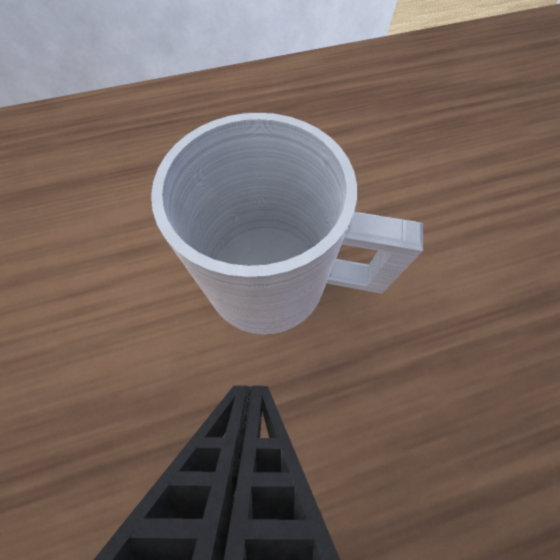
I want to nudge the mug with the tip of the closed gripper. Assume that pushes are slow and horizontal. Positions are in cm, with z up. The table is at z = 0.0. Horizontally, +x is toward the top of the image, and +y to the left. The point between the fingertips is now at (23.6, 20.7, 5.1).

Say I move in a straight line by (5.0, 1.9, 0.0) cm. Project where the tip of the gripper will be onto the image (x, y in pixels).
(208, 258)

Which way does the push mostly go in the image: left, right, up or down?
up

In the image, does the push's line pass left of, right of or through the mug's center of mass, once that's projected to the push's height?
Left of it

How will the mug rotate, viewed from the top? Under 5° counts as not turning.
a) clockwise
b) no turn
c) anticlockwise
a
